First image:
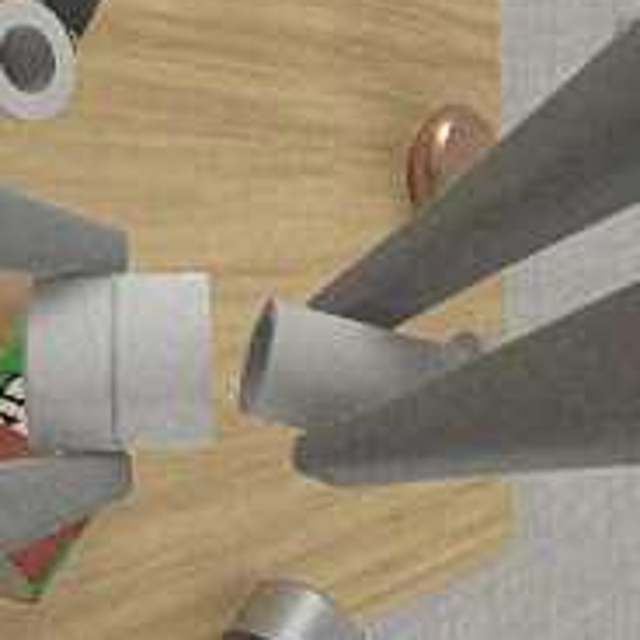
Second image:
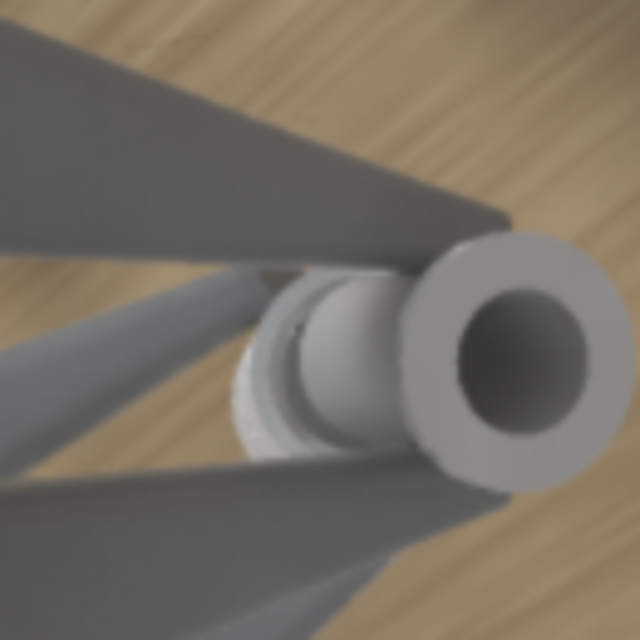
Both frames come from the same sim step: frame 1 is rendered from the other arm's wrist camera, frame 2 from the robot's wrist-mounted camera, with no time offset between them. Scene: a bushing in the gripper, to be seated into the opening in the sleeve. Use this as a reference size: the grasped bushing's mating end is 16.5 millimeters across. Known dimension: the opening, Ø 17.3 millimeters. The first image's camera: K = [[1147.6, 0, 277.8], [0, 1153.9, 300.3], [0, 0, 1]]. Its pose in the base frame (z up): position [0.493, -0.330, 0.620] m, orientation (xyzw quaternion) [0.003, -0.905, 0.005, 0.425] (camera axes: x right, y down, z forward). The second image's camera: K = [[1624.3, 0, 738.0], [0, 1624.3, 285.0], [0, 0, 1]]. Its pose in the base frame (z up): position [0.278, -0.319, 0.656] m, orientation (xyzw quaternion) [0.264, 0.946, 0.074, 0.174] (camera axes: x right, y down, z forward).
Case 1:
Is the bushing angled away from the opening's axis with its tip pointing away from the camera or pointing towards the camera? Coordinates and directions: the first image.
Towards
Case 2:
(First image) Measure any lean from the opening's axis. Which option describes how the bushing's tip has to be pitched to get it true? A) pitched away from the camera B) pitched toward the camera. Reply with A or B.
A
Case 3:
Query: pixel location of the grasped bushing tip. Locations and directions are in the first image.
x=256, y=356
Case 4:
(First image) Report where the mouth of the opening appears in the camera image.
x=207, y=360
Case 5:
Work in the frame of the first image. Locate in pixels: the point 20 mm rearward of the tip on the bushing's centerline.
x=389, y=389
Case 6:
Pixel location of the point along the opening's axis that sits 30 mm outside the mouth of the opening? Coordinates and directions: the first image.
x=419, y=354
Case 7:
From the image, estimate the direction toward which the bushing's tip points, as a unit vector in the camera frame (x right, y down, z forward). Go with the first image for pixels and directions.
[-0.94, -0.25, -0.22]
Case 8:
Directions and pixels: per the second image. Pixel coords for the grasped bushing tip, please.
x=378, y=357
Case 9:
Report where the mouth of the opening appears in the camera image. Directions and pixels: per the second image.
x=368, y=370
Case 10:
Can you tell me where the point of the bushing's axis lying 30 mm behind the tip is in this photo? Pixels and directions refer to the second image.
x=516, y=361
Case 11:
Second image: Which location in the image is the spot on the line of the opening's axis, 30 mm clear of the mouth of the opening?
x=420, y=320
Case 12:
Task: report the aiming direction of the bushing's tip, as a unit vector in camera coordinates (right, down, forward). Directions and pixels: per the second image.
[-0.58, 0.02, 0.82]
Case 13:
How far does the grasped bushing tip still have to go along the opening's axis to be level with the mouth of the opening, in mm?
7 mm
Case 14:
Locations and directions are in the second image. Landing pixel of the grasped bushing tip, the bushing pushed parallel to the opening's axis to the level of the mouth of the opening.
x=368, y=367
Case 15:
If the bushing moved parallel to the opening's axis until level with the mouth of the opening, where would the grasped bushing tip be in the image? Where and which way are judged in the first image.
x=207, y=358
